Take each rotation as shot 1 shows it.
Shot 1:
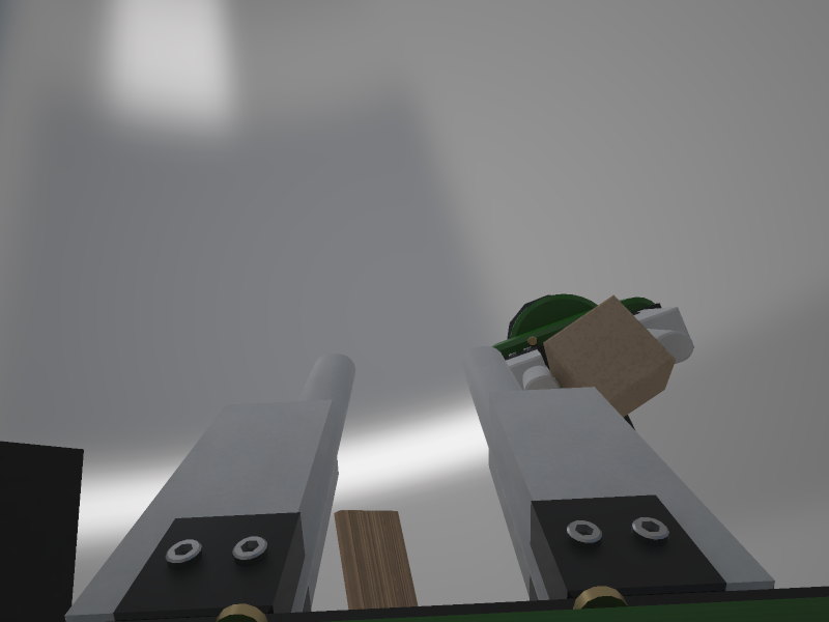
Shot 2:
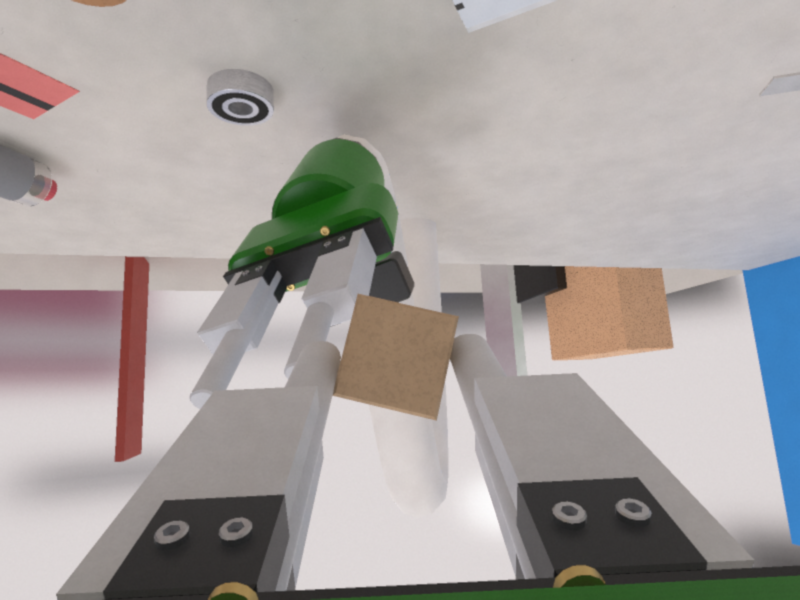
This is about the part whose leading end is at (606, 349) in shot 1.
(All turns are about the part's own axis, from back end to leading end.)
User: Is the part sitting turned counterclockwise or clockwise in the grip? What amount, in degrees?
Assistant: counterclockwise, 15.9°

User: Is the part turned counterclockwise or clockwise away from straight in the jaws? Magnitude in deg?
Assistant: counterclockwise, 15.9°
